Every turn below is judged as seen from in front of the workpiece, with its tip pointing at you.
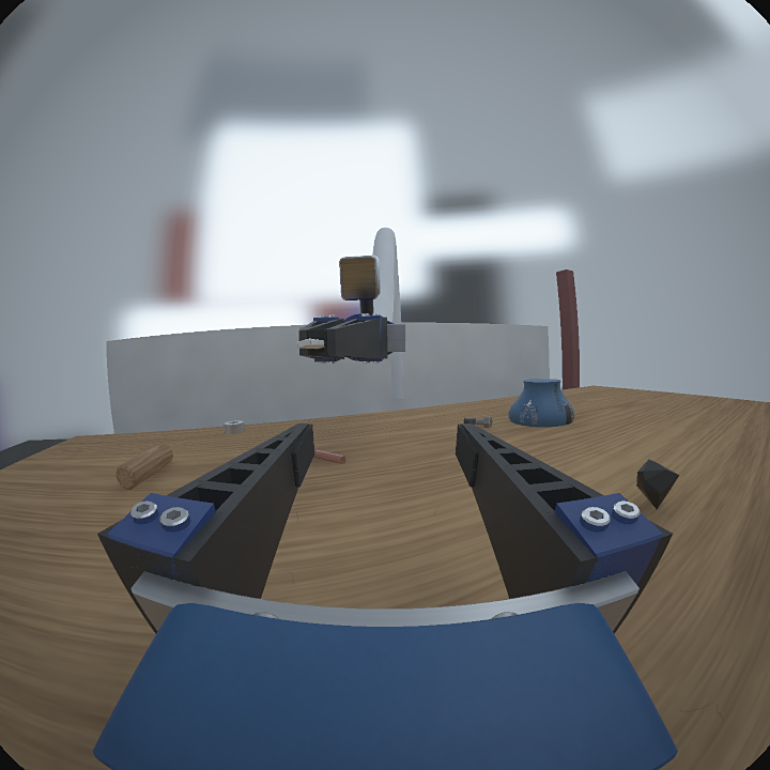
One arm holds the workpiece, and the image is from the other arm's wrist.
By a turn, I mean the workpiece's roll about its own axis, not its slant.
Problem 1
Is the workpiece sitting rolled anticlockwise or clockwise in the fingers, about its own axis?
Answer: anticlockwise
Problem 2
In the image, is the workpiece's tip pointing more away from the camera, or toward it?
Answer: toward
